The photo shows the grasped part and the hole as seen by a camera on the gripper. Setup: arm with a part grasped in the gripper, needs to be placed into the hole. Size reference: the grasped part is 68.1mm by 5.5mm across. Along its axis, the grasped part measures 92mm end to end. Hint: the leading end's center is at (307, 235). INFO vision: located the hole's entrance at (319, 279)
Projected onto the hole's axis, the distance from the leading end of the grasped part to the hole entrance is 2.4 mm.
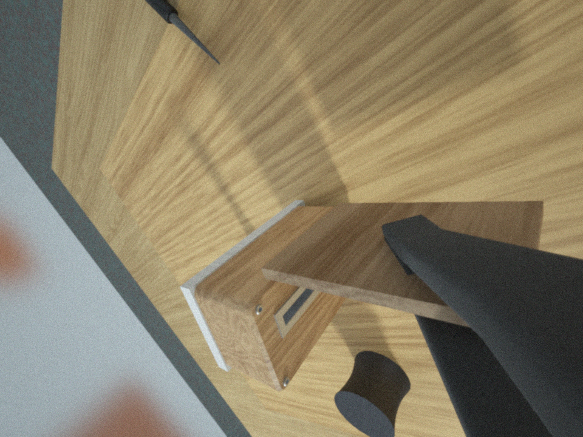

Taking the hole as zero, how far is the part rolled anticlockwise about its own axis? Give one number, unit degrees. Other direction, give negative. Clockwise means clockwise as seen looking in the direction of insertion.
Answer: 0

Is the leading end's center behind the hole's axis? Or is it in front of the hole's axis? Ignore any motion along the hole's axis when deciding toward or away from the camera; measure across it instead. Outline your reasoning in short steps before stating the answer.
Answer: Leading end at (307, 235), hole at (319, 279)
Gap along the axis ≈ 2.4 mm
Pushed straight in, it lands at (303, 235)
Its miss has a component of 21.8 px toward the viewer
Scale that way ≈ 1.01 px/mm
Offset = 21.8 / 1.01 = 21.6 mm
Answer: in front

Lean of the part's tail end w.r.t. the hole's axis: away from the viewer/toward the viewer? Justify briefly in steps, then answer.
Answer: If it were straight, the part would be seen about 55° from end-on
It's seen about 51° from end-on
Its tail end leans 55 - 51 = 4° toward the viewer, so its leading end points away from the viewer
Answer: toward

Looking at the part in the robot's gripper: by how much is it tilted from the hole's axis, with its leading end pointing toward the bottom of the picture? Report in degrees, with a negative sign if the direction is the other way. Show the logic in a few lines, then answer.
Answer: Leading end at (307, 235)
30 mm back along its center line: (358, 239)
If it were straight, that would be at (361, 240)
The difference has a component of 0.1 px toward the top of the picture
At about 2.21 px/mm, that's 0.1 / 2.21 = 0.0 mm
Its tail end leans asin(0.0 / 30) = 0° that way
Answer: 0
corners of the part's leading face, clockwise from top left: (260, 268), (339, 203), (341, 211), (264, 278)
